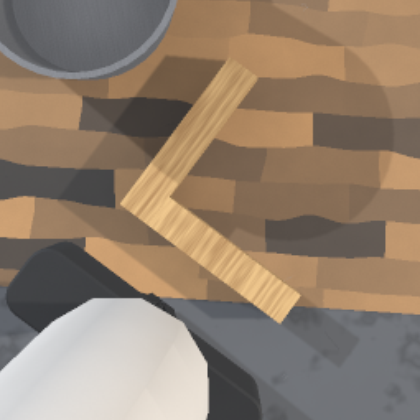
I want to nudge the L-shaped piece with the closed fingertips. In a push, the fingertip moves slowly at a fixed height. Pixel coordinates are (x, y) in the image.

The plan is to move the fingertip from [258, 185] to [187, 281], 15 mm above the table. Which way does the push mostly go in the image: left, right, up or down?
down

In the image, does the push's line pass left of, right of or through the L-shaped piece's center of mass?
Right of it

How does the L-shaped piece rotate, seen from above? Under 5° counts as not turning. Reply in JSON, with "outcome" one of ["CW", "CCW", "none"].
{"outcome": "CW"}
